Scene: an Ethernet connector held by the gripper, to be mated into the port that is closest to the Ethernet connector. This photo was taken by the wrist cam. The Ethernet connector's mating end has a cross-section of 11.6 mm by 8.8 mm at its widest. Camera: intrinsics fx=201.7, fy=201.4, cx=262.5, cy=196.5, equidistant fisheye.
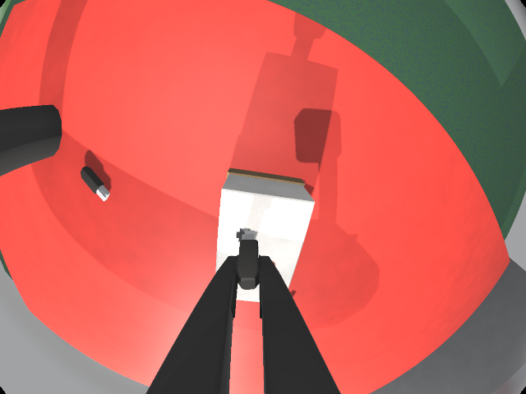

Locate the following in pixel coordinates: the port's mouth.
[243, 235]
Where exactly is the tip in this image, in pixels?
[249, 236]
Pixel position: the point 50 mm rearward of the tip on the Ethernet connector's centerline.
[248, 283]
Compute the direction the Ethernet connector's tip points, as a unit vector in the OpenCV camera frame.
[-0.04, -0.35, 0.94]
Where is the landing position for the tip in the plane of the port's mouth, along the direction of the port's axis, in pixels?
[249, 236]
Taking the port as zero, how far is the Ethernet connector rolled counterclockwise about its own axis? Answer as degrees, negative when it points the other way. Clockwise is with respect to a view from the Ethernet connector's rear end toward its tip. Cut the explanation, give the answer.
+9.1
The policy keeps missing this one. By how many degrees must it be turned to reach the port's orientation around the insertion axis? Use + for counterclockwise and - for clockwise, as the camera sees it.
-9.1°
